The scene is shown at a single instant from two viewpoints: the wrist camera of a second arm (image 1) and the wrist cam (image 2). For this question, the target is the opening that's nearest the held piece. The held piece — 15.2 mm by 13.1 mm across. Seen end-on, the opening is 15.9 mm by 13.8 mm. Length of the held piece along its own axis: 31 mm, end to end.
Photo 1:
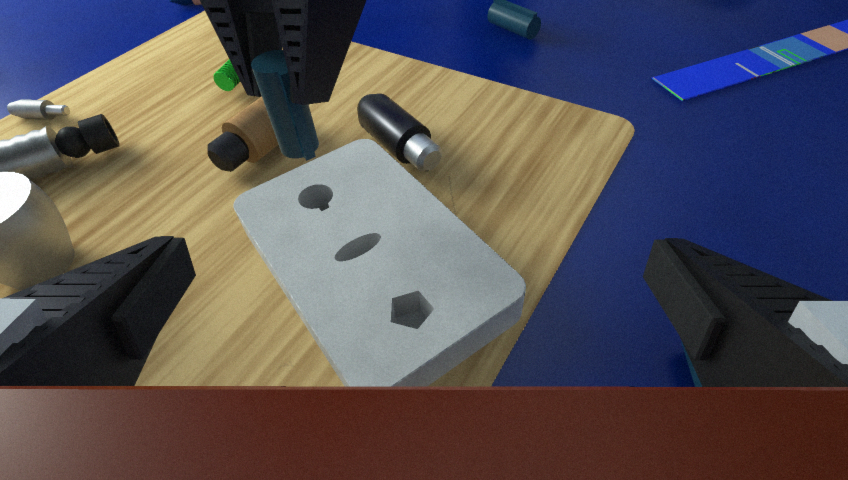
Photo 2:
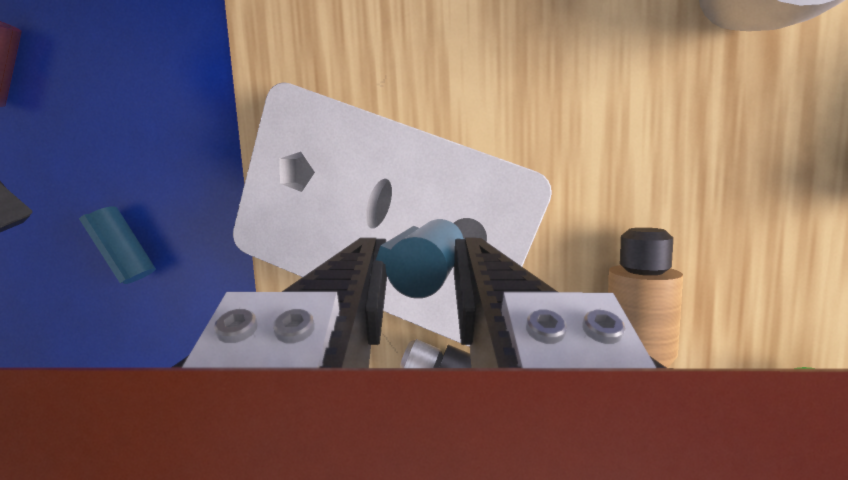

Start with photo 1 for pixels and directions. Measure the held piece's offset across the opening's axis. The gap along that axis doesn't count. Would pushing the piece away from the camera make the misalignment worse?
No
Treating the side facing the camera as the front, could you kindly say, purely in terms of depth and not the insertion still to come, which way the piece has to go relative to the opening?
Toward the back
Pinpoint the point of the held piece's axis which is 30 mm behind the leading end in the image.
[274, 65]
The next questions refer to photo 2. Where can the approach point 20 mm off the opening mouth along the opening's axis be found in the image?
[460, 248]
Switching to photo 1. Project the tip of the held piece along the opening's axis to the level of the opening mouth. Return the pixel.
[318, 205]
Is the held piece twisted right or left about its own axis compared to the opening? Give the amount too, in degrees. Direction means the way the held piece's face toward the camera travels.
0°
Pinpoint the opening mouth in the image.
[315, 196]
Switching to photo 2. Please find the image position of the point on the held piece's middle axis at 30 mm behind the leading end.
[417, 266]
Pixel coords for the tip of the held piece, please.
[440, 242]
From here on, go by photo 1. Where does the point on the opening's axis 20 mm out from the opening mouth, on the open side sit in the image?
[303, 156]
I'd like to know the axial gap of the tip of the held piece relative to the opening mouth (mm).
29 mm
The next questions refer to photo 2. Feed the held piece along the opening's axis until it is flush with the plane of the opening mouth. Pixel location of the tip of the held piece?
[453, 227]
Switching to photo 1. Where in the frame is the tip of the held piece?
[299, 146]
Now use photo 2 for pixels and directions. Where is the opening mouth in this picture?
[466, 237]
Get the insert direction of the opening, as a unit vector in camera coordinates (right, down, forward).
[0.19, -0.17, 0.97]
